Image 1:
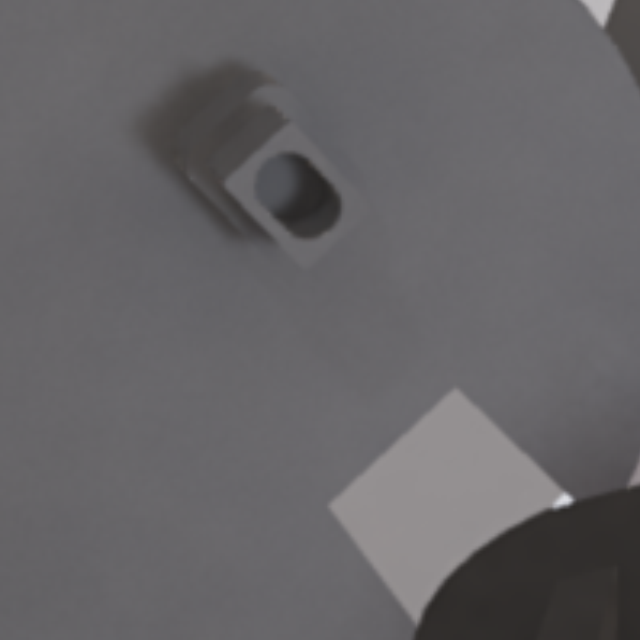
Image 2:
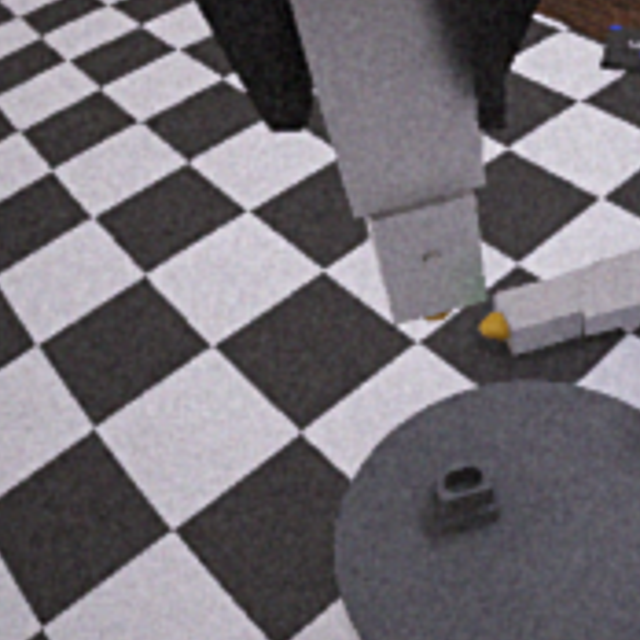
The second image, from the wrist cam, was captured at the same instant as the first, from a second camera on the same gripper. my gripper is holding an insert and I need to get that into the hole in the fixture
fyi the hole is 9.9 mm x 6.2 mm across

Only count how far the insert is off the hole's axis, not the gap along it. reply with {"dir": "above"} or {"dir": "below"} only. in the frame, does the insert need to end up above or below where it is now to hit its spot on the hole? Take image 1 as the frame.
{"dir": "above"}
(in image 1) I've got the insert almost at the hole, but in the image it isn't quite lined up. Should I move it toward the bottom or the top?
top
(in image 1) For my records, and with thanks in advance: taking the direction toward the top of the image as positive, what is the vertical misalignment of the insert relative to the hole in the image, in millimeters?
-1.8 mm
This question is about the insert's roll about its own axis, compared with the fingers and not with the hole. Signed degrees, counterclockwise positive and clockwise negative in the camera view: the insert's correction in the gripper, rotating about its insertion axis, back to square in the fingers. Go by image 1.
-18°
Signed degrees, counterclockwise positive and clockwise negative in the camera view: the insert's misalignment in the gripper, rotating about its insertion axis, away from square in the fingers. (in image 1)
18°
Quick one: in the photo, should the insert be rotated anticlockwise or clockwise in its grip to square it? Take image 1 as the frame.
It should be rotated clockwise in its grip.
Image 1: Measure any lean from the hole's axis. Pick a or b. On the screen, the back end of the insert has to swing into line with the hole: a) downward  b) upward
a
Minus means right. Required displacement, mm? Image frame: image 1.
-8.6 mm
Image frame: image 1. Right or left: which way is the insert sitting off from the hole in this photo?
left
